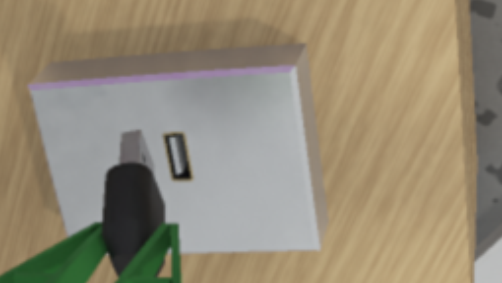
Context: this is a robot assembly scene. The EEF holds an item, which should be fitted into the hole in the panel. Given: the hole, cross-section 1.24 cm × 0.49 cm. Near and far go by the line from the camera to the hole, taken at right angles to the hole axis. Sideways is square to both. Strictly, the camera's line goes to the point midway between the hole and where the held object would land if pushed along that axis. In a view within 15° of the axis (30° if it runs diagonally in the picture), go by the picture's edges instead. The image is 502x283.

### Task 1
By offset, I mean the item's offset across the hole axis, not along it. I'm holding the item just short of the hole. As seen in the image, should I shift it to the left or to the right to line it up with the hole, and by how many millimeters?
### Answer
To the right, 8.8 mm

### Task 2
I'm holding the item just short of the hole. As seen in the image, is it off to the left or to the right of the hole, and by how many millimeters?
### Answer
To the left, 8.8 mm

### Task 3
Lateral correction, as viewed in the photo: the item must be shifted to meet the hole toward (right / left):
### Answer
Right

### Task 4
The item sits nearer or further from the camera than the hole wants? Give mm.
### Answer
Nearer, 9.5 mm.

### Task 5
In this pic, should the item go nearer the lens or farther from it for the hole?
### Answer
Farther

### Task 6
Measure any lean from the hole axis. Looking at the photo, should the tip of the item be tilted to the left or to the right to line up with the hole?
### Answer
To the right.

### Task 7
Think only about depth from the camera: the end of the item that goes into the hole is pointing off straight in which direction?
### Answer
Toward the camera

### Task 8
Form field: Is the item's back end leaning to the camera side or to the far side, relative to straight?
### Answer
The back end leans 10.2° to the far side.

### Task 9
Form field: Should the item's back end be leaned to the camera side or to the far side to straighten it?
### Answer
The back end should be leaned 10.2° to the camera side.
